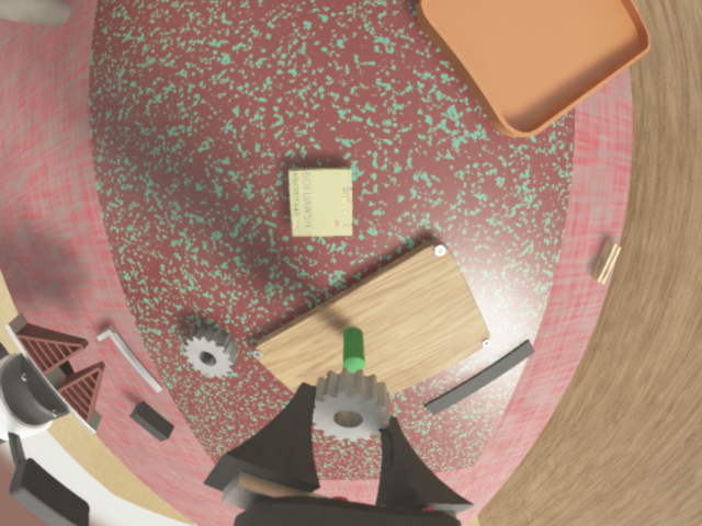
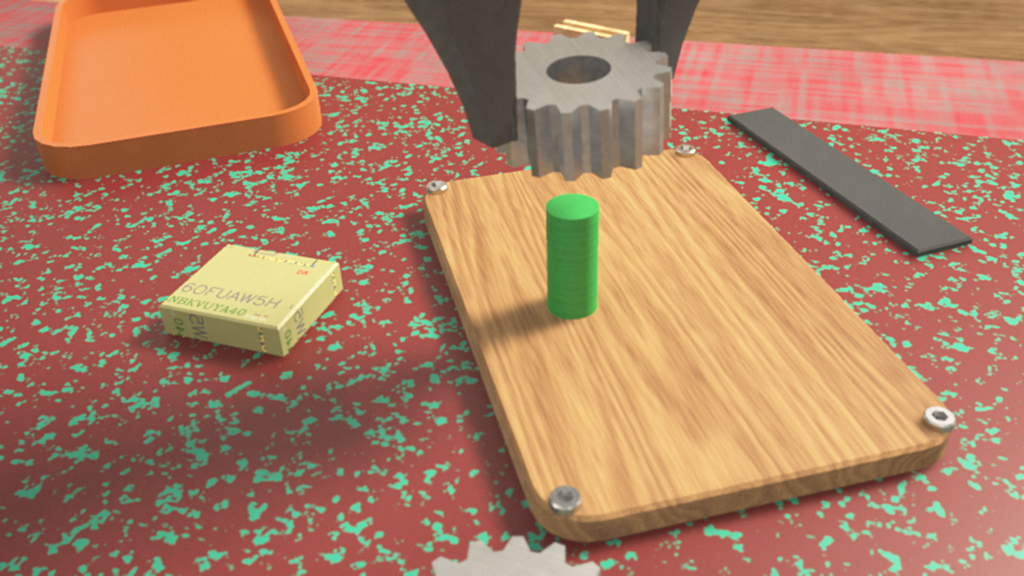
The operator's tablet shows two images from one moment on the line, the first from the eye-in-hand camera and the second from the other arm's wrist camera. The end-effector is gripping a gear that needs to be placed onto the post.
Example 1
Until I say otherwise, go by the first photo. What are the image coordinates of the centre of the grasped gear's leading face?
(350, 395)
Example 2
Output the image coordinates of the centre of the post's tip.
(354, 366)
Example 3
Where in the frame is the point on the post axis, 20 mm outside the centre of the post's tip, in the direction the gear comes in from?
(354, 392)
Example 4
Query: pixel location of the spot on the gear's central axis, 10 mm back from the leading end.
(349, 410)
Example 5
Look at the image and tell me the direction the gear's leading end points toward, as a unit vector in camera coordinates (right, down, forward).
[0.08, -0.37, 0.93]
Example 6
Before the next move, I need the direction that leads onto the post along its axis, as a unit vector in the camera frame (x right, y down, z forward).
[0.00, -0.39, 0.92]
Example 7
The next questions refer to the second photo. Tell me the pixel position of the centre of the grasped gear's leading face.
(581, 135)
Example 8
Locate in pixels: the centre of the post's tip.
(572, 206)
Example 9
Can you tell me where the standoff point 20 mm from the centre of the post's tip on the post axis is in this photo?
(572, 127)
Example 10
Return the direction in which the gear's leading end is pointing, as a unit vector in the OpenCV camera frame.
[0.09, 0.79, 0.61]
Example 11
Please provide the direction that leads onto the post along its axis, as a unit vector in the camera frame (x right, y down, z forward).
[0.03, 0.83, 0.56]
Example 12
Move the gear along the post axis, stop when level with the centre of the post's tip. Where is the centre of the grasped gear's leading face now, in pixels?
(581, 211)
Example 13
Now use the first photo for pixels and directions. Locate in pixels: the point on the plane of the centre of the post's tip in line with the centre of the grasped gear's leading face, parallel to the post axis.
(350, 369)
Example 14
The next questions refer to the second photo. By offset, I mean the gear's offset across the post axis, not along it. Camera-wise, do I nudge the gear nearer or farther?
farther
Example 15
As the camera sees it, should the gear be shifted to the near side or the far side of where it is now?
the far side
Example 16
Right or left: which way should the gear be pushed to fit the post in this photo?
It should be pushed to the left.
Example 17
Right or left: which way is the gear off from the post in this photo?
It's off to the right.
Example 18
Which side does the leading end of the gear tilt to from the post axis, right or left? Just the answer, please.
right
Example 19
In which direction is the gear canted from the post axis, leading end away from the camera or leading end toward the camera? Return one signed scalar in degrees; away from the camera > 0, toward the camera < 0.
4
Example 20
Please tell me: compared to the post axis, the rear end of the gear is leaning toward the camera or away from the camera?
toward
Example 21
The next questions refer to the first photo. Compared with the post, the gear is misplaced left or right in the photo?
Left
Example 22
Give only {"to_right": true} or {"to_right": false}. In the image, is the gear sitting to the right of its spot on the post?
{"to_right": false}
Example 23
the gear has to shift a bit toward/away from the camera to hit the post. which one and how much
toward, 3 mm
